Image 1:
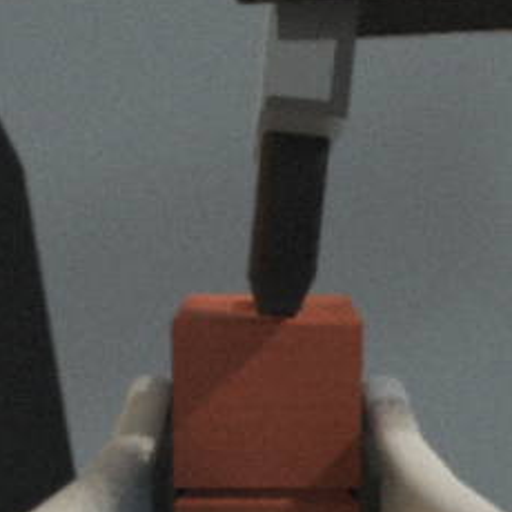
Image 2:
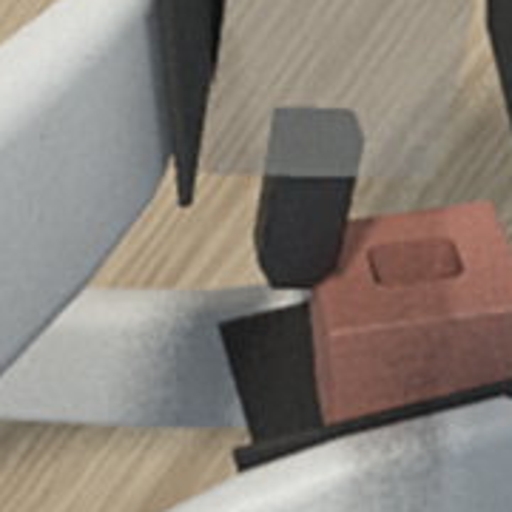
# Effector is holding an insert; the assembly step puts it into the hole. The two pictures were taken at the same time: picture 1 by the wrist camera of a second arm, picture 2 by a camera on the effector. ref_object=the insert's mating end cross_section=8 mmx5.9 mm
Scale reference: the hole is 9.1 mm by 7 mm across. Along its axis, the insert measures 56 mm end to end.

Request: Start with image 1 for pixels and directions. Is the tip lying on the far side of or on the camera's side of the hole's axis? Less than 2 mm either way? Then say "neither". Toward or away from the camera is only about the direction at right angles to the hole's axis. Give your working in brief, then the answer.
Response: Image 1: tip at (276, 315), hole at (266, 305)
Image 2: tip at (290, 277), hole at (415, 261)
Let g be the gap along the axis, d the offset away from image 1's camera, and s the offset to the right in image 1
s ≈ 0.9 mm
In image 1 it looks -0.9 mm out along the axis: 0.99 g + 0.13 d = -0.9
In image 2 it looks -12.3 mm across the axis (right is positive): 0.99 d + 0.17 s = -12.3
Solving: g = 0.7 mm, d = -12.6 mm
Answer: camera's side
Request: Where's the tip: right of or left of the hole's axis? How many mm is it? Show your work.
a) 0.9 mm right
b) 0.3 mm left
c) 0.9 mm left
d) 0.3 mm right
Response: Tip at (276, 315), hole at (266, 305)
Gap along the axis ≈ 0.7 mm
Pushed straight in, it lands at (276, 323)
Its miss has a component of 9.8 px right
Scale that way ≈ 10.38 px/mm
Offset = 9.8 / 10.38 = 0.9 mm
Answer: a
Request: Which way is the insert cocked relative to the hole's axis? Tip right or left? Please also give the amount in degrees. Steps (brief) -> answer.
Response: Tip at (276, 315)
20 mm back along its center line: (299, 91)
If it were straight, that would be at (277, 82)
The difference has a component of 22.7 px right
At about 11.43 px/mm, that's 22.7 / 11.43 = 2.0 mm
Its back end leans asin(2.0 / 20) = 6° that way, so its tip points left
Answer: 6° left
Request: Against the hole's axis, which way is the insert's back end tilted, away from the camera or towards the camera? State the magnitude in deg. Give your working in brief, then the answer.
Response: If it were straight, the insert would be seen about 82° from end-on
It's seen about 94° from end-on
Its back end leans 94 - 82 = 12° away from the camera, so its tip points towards the camera
Answer: 12° away
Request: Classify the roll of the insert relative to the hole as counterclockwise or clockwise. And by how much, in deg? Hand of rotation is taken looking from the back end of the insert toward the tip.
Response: 2° counterclockwise
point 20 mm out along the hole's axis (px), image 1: (267, 98)
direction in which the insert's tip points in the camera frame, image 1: [-0.10, 0.99, 0.07]
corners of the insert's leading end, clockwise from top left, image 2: (265, 266), (309, 266), (315, 289), (269, 289)
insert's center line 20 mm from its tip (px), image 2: (321, 111)
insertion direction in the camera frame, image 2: [0.06, 0.90, 0.42]
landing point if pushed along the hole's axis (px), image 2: (290, 283)
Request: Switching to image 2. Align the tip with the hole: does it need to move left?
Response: no
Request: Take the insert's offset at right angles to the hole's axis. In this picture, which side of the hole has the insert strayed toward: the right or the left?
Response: It has strayed toward the left.
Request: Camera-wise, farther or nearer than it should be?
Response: Nearer
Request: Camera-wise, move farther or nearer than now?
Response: Farther
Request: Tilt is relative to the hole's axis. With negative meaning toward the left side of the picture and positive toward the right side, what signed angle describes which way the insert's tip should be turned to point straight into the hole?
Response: +12°
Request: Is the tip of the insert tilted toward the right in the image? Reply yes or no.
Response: no
